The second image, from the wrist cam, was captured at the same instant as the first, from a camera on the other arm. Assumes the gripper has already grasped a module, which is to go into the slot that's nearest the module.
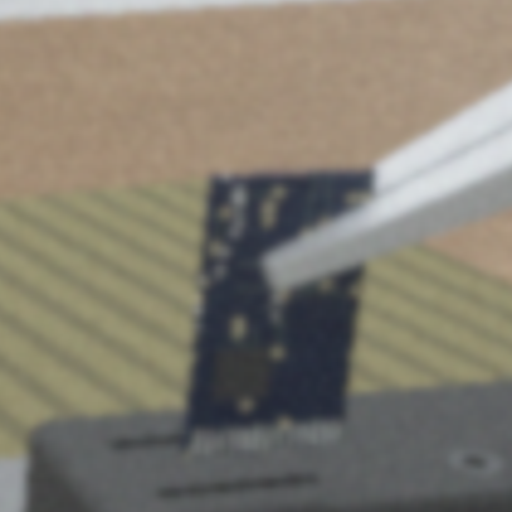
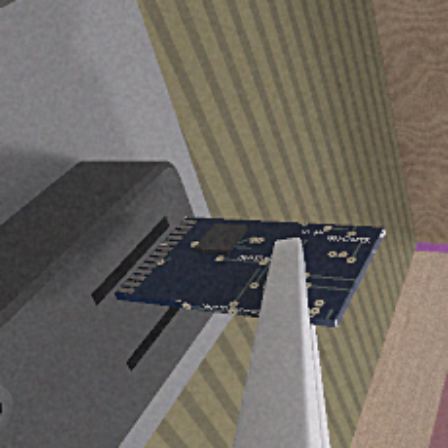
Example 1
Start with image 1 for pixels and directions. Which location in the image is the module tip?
(261, 448)

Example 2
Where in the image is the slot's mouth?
(238, 486)

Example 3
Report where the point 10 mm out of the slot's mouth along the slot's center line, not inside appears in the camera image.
(245, 429)

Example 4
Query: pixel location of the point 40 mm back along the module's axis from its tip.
(290, 208)

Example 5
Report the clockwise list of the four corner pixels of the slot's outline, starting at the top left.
(152, 490), (314, 474), (323, 482), (160, 498)

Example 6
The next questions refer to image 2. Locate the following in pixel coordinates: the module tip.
(153, 255)

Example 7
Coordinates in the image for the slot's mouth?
(133, 257)

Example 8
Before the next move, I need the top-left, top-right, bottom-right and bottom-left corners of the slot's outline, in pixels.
(165, 215), (169, 226), (96, 306), (90, 294)

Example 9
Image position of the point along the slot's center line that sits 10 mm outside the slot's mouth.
(171, 261)

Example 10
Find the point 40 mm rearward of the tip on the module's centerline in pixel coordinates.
(332, 270)

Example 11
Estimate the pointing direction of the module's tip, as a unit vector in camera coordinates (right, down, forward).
[-0.90, -0.09, 0.43]

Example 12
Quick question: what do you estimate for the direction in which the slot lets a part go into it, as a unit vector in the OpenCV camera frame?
[-0.90, -0.09, 0.43]

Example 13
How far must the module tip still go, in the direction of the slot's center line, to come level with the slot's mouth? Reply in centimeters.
0.8 cm

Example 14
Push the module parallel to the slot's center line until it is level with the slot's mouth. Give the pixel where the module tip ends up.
(123, 252)

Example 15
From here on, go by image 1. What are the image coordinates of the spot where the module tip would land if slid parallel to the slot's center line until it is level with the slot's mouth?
(256, 492)

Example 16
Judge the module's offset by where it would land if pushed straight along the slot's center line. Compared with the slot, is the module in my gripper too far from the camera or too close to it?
It's too close to the camera.

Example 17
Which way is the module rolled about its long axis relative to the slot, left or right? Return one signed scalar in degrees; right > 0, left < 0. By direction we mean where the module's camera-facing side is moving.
-1

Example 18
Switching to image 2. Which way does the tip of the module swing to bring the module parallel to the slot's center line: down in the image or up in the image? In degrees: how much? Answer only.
0 degrees
